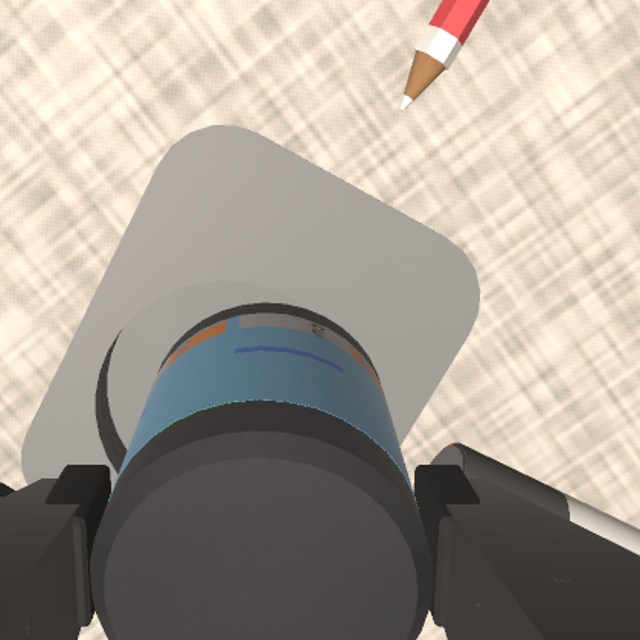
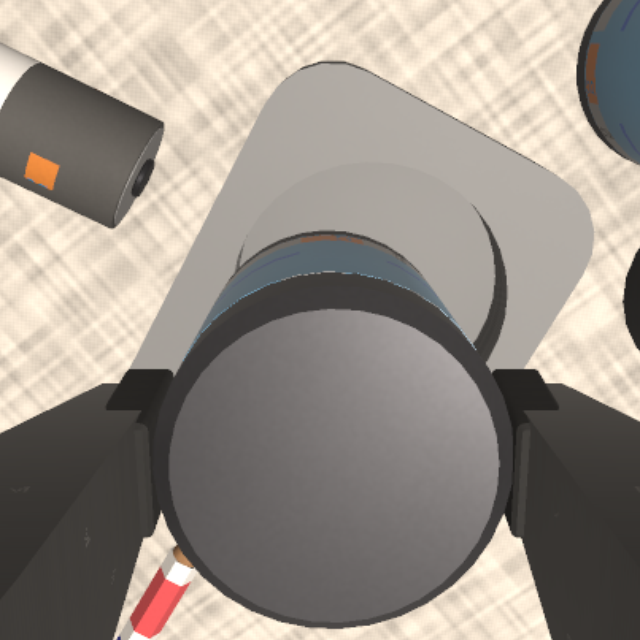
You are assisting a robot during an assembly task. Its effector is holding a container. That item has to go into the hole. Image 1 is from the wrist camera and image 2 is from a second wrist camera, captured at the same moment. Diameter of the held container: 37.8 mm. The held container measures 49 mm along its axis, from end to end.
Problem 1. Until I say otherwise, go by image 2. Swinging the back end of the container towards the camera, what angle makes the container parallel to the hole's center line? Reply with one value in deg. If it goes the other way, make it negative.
-5
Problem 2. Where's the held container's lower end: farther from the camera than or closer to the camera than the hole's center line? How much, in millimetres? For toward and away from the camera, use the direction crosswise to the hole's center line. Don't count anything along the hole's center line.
Farther, 3.8 mm
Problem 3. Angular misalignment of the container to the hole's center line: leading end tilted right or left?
Left
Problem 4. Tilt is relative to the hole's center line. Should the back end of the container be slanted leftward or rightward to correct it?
It should be slanted leftward.
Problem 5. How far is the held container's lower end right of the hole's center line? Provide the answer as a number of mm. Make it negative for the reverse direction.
-7.5
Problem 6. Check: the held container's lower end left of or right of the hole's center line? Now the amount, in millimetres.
Left, 7.5 mm
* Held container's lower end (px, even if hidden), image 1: (267, 409)
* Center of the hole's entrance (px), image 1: (226, 410)
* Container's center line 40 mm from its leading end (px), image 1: (262, 548)
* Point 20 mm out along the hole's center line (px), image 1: (221, 452)
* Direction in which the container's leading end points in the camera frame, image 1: [0.02, -0.35, 0.94]
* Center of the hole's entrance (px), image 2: (369, 298)
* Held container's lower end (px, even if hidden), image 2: (327, 346)
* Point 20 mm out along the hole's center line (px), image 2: (375, 338)
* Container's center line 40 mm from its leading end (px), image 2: (332, 437)
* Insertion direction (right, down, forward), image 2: [0.00, -0.24, 0.97]
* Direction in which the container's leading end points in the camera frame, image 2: [-0.02, -0.15, 0.99]
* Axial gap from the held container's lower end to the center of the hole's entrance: 11.9 mm
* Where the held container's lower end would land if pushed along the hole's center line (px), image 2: (327, 322)
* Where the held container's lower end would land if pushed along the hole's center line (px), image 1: (267, 388)
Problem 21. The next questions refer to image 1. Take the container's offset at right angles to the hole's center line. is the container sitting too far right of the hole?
yes
